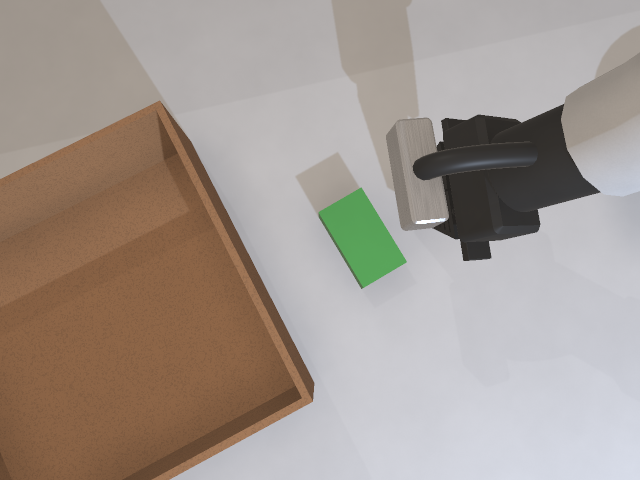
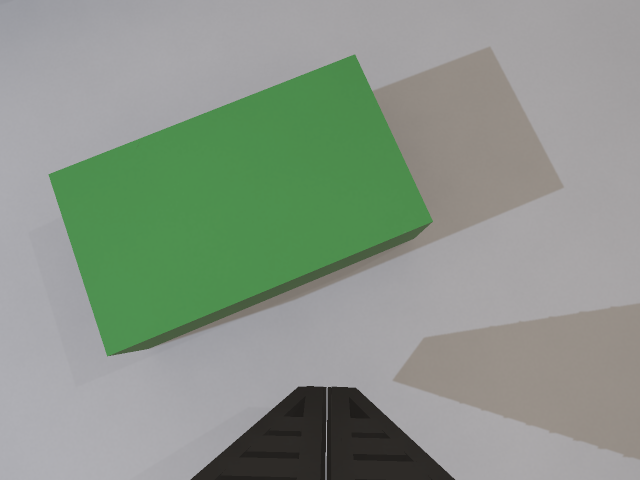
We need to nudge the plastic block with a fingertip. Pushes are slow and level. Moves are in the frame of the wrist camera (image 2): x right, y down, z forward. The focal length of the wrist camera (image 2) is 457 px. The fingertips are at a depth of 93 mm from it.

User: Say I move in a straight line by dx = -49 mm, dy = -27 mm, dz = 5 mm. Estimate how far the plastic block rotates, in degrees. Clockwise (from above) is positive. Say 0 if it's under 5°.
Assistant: 27
